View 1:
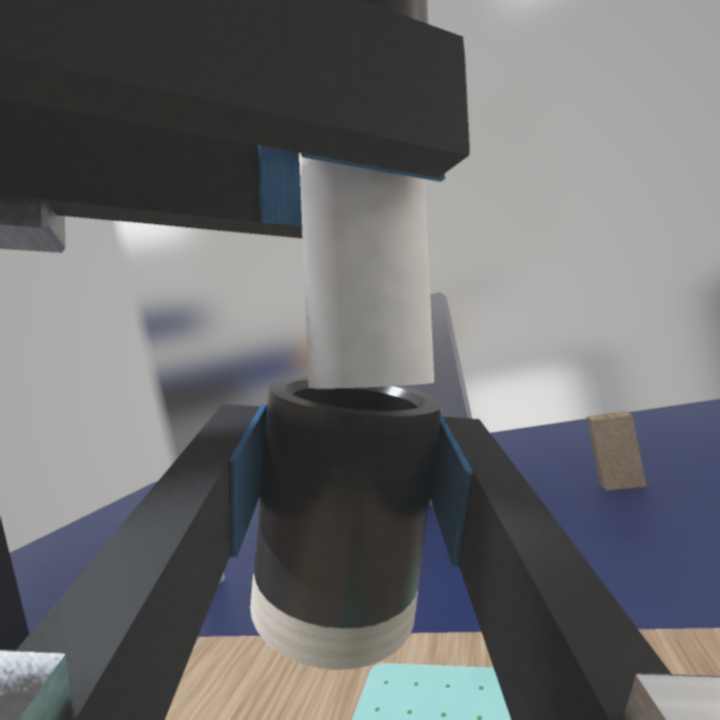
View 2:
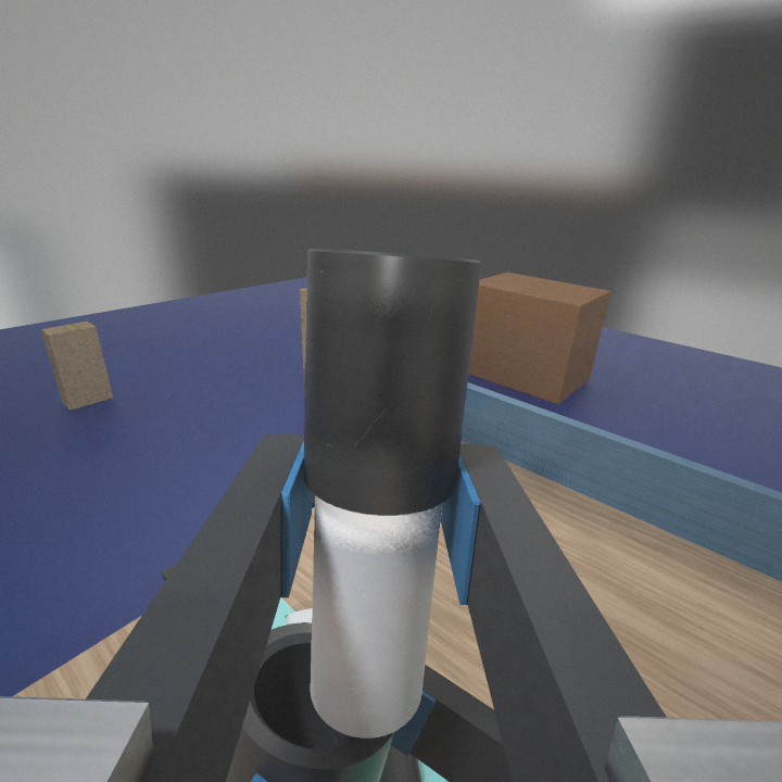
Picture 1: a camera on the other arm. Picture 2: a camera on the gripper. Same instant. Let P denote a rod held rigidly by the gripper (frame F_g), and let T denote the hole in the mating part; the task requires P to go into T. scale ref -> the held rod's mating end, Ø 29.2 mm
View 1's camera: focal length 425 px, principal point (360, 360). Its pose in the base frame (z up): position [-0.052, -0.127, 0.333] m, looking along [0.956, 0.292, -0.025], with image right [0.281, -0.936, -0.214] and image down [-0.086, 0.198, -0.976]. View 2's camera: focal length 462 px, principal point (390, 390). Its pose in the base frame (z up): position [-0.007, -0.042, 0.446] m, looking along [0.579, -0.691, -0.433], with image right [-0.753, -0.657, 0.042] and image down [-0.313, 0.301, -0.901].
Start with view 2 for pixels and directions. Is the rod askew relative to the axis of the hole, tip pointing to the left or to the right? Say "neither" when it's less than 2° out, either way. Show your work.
Tip at (366, 683)
50 mm back along its center line: (377, 513)
If it were straight, that would be at (417, 511)
The difference has a component of 37.8 px to the left
At about 4.21 px/mm, that's 37.8 / 4.21 = 9.0 mm
Its rear end leans asin(9.0 / 50) = 10° that way, so its tip points to the right
So: right

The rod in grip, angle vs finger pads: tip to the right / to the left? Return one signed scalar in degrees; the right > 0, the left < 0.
0
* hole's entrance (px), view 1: (355, 392)
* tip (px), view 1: (371, 384)
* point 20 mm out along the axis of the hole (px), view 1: (364, 316)
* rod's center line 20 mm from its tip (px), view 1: (367, 299)
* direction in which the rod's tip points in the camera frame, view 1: [0.04, 1.00, -0.03]
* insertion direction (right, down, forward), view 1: [-0.11, 0.99, 0.12]
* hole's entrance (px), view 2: (318, 683)
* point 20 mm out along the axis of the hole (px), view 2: (336, 618)
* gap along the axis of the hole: 4.7 mm
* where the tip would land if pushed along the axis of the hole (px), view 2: (362, 697)
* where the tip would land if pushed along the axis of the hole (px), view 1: (369, 403)
